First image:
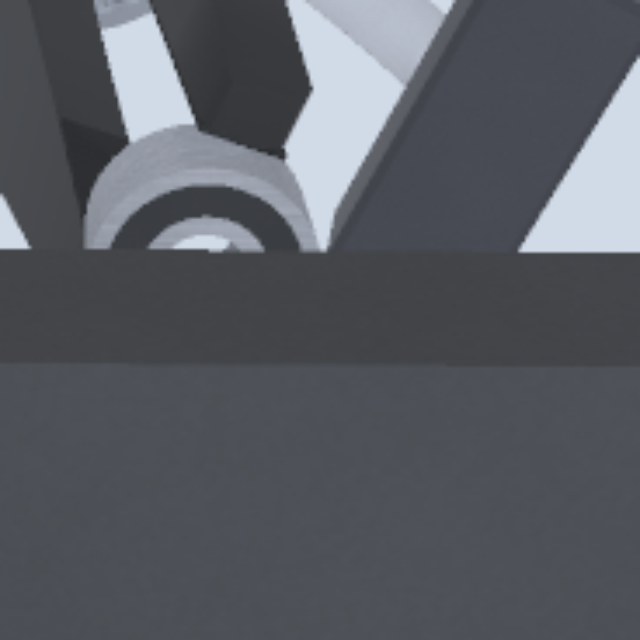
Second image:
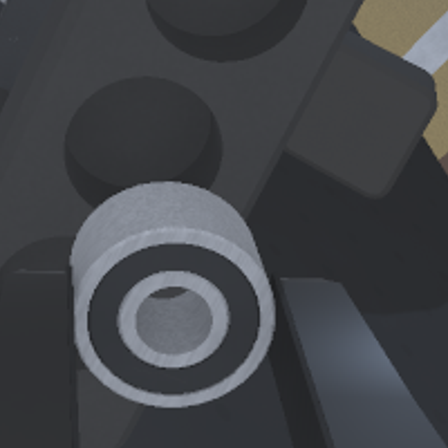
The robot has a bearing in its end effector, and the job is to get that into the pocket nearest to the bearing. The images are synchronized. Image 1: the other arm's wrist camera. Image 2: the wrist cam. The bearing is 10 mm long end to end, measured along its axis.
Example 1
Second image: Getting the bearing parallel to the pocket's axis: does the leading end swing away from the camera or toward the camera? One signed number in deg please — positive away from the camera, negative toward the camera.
0
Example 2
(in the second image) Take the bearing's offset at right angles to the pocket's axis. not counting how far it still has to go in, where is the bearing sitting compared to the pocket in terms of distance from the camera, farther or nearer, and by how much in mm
farther, 2 mm
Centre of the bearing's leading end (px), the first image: (204, 274)
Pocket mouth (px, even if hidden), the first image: (256, 449)
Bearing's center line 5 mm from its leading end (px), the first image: (199, 247)
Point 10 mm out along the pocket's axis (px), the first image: (242, 373)
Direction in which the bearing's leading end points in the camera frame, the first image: [0.01, 0.34, -0.94]
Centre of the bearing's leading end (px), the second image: (163, 267)
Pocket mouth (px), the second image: (143, 151)
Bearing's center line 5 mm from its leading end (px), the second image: (168, 294)
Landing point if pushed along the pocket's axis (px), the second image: (142, 164)
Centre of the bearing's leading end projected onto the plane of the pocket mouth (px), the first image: (232, 439)
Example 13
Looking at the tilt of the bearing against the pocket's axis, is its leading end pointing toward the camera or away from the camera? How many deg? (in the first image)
0°
